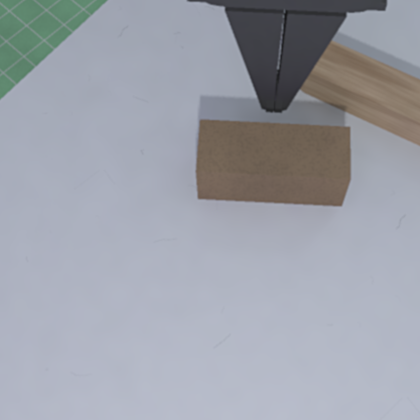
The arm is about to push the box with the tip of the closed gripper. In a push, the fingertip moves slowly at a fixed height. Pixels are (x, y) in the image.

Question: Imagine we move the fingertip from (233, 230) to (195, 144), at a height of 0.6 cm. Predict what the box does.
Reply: It slides, and turns clockwise by about 40° (seen from above).
